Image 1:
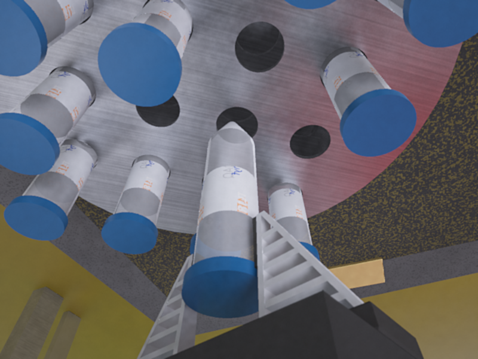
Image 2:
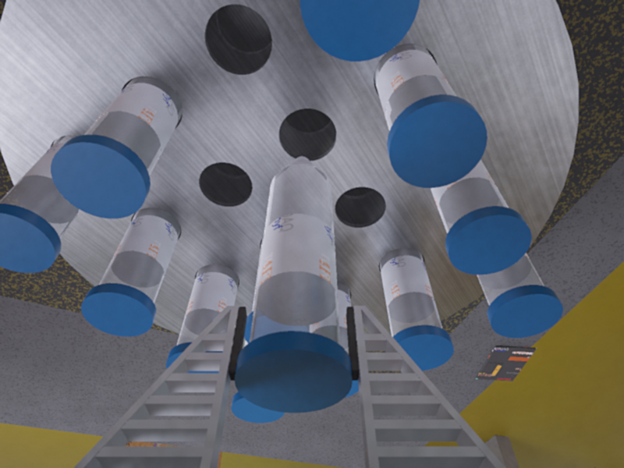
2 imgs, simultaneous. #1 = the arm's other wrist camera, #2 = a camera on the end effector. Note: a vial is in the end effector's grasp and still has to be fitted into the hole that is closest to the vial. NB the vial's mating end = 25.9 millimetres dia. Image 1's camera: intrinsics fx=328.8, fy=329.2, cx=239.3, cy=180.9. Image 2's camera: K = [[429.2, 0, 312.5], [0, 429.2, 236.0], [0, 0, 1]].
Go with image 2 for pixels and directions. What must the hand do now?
Shift the vial 2.4 mm to the right and 7.3 mm nearer to the camera. Then push it straight in.
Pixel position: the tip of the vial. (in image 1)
(232, 126)
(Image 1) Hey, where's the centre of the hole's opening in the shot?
(236, 126)
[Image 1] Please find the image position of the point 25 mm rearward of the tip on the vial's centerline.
(231, 150)
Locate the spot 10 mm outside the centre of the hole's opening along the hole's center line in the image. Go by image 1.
(236, 134)
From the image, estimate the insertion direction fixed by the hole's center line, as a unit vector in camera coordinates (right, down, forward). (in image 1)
[0.00, -0.65, 0.76]
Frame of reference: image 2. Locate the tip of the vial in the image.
(301, 162)
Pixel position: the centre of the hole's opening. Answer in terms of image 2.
(307, 136)
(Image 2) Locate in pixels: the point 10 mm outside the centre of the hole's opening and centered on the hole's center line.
(307, 146)
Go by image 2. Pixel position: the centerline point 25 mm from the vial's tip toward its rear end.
(300, 193)
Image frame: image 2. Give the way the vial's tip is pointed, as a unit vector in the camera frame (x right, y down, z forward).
[0.00, -0.65, 0.76]
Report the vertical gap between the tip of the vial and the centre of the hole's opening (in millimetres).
12.3 mm
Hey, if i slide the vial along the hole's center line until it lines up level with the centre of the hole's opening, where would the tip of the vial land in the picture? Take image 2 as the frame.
(302, 149)
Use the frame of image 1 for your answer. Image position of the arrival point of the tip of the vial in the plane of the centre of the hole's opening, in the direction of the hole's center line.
(232, 116)
